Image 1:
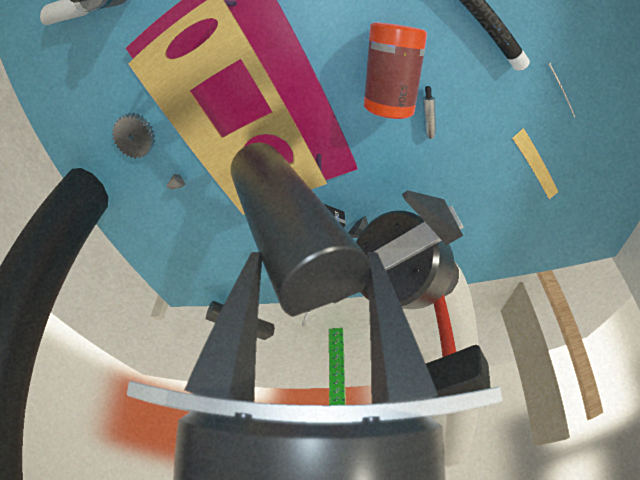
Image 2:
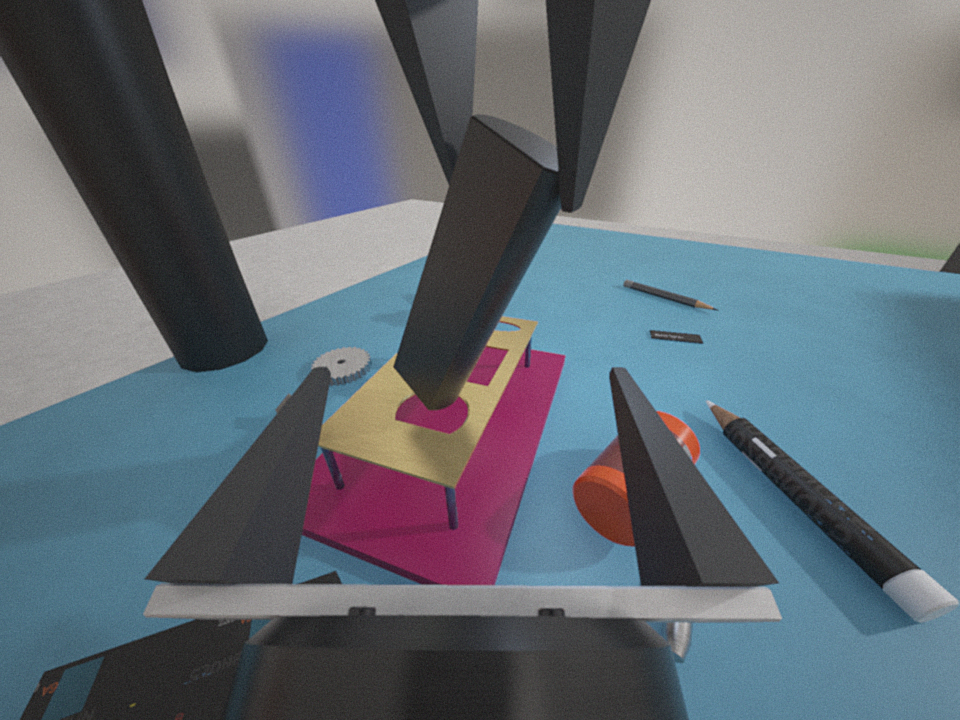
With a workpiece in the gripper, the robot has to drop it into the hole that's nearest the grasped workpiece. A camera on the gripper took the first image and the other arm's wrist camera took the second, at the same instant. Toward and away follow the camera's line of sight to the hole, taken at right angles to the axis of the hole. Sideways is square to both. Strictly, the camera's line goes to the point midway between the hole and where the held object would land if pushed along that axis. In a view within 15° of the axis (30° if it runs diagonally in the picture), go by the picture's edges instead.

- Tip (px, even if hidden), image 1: (256, 167)
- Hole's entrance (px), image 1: (267, 158)
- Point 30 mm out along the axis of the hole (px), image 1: (260, 179)
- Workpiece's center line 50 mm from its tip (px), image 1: (274, 198)
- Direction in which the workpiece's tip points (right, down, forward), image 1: [-0.40, -0.59, 0.70]
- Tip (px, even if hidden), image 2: (426, 381)
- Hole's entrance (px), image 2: (431, 411)
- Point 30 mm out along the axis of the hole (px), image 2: (426, 367)
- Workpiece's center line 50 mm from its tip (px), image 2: (454, 314)
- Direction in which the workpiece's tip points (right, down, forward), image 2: [-0.36, 0.65, 0.67]
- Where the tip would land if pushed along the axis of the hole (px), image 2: (429, 405)
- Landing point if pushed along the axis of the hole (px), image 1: (261, 156)
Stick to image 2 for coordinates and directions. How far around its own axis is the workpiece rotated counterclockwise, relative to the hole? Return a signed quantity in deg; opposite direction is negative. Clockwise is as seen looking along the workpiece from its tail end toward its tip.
-23
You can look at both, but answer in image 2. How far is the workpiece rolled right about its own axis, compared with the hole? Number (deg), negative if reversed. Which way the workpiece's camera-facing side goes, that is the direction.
-23
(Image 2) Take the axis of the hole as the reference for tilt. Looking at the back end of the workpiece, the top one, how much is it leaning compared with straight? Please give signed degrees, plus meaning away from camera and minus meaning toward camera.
-16°
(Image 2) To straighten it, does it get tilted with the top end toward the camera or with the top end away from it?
Top away
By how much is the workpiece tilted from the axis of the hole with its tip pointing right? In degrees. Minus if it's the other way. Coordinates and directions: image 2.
-20
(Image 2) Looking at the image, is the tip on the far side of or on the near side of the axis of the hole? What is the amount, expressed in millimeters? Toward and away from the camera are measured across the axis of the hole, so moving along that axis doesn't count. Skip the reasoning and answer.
Far side, 5.2 mm
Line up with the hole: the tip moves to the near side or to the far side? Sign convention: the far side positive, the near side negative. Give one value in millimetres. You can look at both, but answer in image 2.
-5.2
